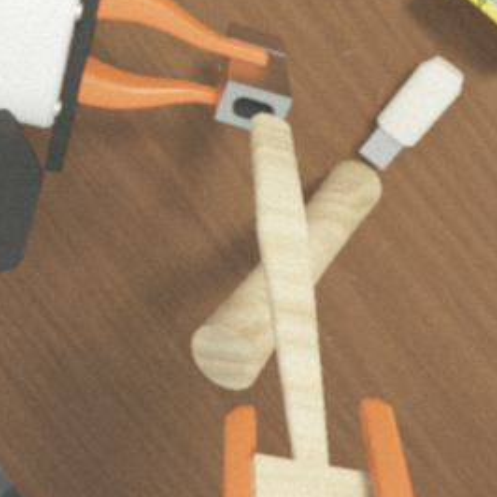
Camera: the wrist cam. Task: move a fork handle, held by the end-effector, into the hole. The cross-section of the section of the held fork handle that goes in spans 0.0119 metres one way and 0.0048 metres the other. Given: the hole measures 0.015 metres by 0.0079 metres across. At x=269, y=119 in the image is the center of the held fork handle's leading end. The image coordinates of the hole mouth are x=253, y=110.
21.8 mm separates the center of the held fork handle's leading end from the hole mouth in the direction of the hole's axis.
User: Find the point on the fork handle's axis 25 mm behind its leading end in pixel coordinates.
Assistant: x=275, y=166

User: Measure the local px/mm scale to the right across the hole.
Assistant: 3.0

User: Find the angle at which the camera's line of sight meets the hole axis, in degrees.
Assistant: 28

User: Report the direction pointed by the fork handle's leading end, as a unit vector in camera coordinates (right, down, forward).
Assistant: [-0.03, -0.52, 0.86]

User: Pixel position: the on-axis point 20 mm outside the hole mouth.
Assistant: x=254, y=141

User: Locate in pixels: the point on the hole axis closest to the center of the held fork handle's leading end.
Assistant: x=254, y=144

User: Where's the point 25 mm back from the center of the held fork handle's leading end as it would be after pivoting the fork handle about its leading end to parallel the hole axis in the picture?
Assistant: x=273, y=165

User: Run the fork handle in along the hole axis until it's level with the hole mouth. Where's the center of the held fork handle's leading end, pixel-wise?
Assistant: x=266, y=86

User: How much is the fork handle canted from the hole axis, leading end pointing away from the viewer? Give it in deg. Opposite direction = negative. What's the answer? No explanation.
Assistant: -1

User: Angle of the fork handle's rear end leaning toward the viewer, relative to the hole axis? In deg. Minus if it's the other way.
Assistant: -1

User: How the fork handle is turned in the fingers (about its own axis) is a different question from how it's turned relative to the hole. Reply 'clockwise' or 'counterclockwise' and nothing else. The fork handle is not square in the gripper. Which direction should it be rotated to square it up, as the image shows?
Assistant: counterclockwise

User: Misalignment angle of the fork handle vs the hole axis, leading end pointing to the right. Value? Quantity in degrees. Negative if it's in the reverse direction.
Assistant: -1

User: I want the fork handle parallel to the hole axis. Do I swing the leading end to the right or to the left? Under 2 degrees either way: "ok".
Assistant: ok

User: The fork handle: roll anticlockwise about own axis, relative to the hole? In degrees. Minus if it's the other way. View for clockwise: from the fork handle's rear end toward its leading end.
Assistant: 1

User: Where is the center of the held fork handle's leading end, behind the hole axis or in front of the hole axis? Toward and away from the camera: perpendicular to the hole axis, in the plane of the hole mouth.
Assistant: in front

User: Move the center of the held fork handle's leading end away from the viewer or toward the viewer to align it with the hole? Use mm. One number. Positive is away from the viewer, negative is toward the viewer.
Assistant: 8
